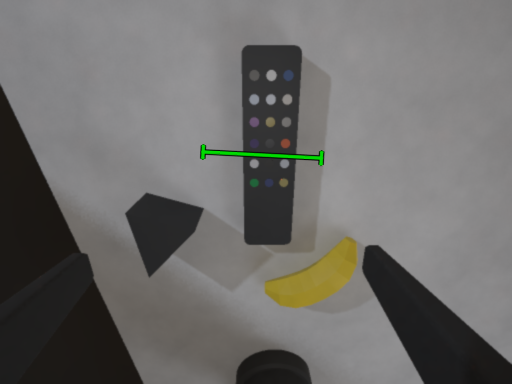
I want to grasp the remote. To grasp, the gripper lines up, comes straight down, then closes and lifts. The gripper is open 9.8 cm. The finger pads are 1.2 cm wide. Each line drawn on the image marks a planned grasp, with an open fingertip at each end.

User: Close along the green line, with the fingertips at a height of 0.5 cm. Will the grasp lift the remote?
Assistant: Yes
